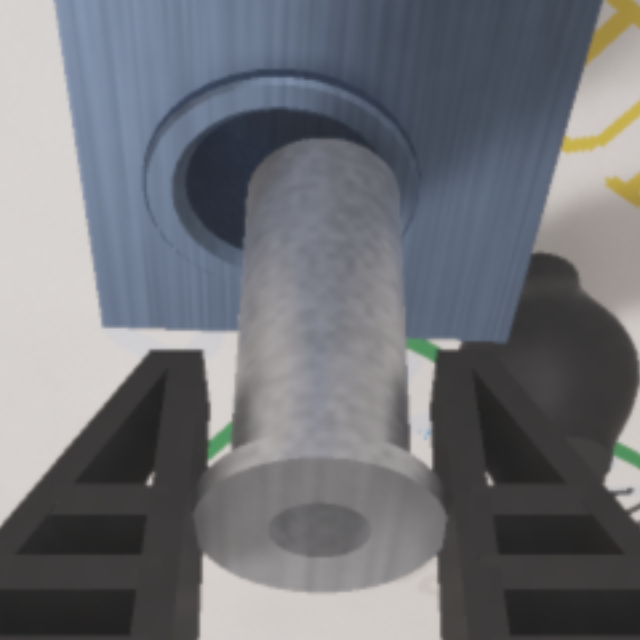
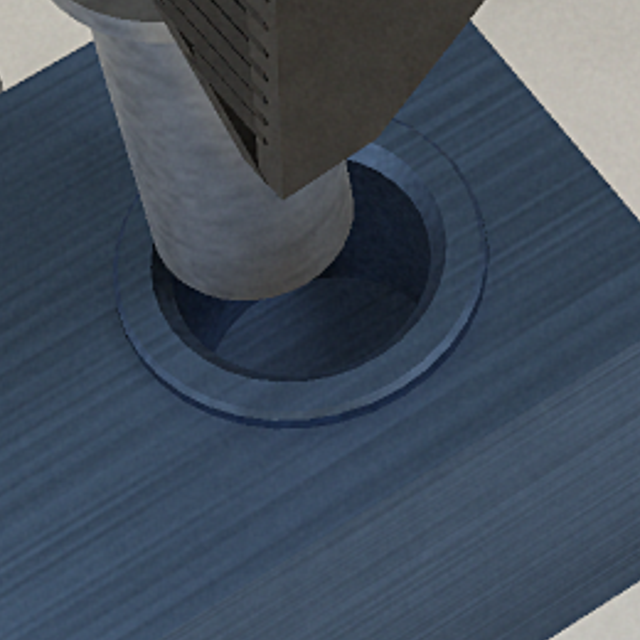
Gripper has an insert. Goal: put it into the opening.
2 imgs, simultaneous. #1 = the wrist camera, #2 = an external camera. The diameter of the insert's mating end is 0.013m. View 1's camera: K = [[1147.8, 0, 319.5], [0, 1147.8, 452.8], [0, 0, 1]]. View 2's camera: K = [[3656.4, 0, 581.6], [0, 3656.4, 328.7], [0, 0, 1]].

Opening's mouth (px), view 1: (281, 197)
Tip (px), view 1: (323, 199)
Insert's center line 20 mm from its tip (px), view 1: (321, 380)
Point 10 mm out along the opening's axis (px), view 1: (278, 280)
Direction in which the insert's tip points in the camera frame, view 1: [0.01, -0.81, 0.58]
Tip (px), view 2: (252, 213)
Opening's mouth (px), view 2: (298, 253)
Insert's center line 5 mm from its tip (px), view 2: (241, 170)
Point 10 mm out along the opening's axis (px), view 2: (277, 166)
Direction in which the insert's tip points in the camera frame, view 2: [0.06, 0.51, 0.86]
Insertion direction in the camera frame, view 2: [0.06, 0.52, 0.85]
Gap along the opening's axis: 1.2 mm
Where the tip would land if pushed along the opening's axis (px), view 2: (254, 223)
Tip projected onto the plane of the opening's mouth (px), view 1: (323, 189)
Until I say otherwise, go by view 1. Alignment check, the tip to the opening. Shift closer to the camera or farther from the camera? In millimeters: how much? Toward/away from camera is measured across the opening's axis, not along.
0.9 mm farther
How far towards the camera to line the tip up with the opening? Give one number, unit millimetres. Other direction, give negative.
-0.9
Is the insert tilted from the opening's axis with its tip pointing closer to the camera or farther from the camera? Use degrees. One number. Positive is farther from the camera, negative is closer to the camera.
0.0
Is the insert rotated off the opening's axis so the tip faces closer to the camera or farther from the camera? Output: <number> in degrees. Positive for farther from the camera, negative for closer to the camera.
0.0
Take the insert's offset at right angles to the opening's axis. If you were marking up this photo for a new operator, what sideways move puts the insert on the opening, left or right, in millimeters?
Left, 3.6 mm
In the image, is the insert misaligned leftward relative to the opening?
No
